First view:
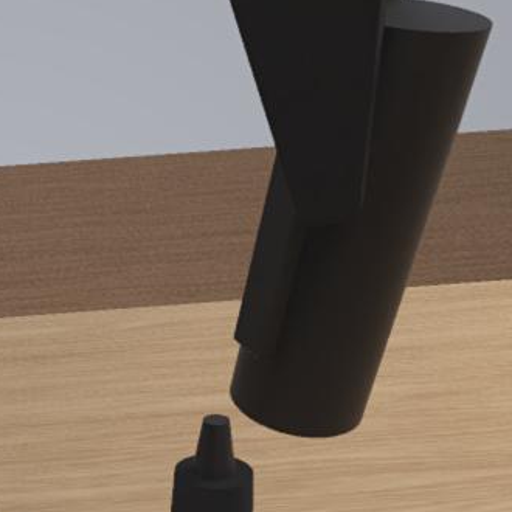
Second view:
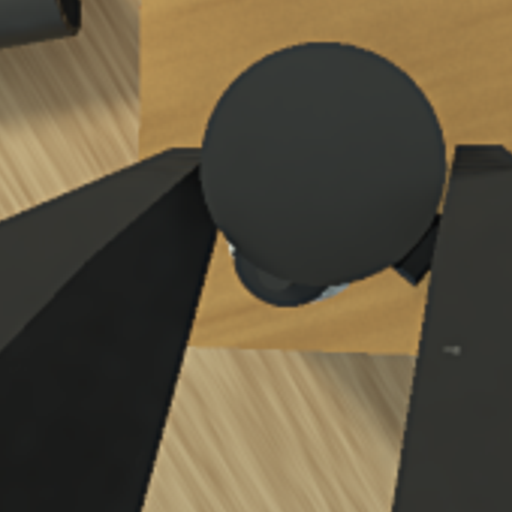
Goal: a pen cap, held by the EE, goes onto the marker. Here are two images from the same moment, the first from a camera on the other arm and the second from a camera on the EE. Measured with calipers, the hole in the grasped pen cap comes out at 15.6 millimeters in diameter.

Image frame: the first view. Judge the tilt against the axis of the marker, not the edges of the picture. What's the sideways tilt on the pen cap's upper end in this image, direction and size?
Right, 9°

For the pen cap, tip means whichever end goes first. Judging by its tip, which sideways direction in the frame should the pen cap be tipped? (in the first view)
Right

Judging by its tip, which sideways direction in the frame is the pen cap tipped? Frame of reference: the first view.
Left

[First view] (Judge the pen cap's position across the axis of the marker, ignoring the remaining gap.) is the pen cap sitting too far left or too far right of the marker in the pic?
too far right

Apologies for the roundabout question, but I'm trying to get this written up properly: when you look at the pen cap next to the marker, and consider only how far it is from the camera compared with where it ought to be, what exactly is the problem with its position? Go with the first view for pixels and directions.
It's too close to the camera

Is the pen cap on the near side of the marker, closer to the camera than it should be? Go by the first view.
Yes

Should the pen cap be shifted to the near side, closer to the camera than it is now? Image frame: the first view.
No

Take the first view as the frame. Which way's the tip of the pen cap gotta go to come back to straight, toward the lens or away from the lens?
Toward
